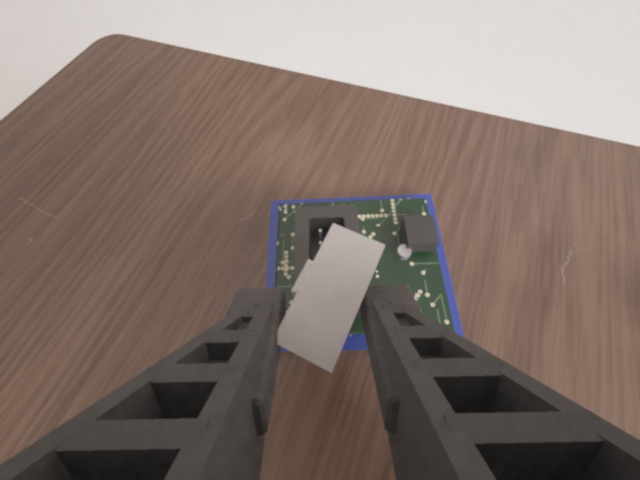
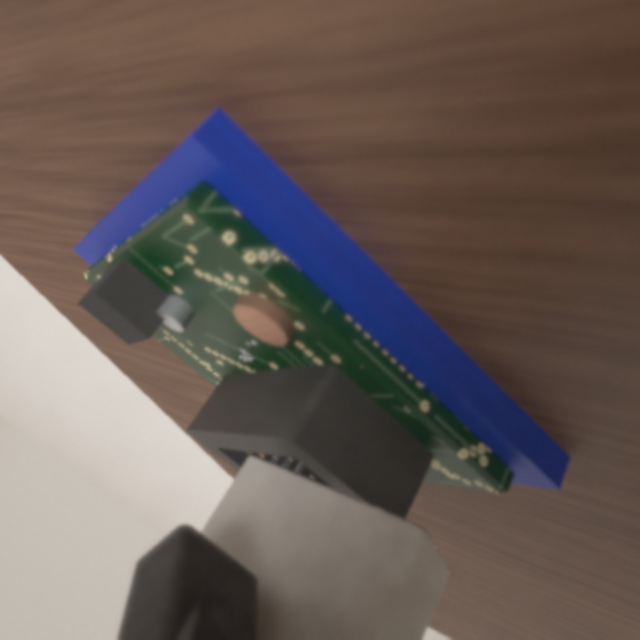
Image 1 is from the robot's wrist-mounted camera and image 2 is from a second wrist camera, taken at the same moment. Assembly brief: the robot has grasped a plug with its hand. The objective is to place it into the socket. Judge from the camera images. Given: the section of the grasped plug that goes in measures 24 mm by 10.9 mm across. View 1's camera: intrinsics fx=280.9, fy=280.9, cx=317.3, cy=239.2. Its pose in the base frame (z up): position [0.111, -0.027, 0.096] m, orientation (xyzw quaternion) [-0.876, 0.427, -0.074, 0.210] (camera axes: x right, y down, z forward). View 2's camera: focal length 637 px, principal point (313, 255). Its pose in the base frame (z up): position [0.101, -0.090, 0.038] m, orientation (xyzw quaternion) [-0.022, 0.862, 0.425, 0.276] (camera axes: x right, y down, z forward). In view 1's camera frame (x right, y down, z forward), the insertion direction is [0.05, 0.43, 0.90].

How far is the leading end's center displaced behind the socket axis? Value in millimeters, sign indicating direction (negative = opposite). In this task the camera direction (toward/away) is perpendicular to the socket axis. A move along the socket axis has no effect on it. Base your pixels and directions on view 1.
-17.9
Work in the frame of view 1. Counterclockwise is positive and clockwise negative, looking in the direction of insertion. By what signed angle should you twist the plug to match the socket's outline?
+27°
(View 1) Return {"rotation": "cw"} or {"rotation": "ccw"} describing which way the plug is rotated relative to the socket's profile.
{"rotation": "cw"}
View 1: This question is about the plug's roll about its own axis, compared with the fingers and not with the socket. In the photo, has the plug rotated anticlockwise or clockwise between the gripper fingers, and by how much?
It has rotated 27° clockwise between the fingers.
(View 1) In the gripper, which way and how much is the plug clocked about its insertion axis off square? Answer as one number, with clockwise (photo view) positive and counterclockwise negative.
27°
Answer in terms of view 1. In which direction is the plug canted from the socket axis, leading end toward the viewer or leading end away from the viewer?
away
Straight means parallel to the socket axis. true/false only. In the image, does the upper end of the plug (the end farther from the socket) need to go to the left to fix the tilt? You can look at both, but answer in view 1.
true
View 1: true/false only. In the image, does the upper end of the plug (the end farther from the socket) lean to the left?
false
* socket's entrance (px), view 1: (327, 253)
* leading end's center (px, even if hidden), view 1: (330, 311)
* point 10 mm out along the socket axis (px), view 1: (327, 238)
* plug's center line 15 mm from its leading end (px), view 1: (331, 299)
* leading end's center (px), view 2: (344, 509)
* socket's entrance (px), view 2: (280, 475)
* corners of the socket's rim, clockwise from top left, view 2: (215, 447), (296, 457), (359, 509), (268, 488)
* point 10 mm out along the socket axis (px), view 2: (240, 543)
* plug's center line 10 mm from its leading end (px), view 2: (299, 595)
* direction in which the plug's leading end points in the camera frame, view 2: [0.50, -0.70, 0.52]
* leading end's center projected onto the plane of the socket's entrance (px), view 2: (354, 489)
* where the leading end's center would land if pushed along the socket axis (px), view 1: (330, 313)
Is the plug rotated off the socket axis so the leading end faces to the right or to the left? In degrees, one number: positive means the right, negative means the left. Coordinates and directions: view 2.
+1
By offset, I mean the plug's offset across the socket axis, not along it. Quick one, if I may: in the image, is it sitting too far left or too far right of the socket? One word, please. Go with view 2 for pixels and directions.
right
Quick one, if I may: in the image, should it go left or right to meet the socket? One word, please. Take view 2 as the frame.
left
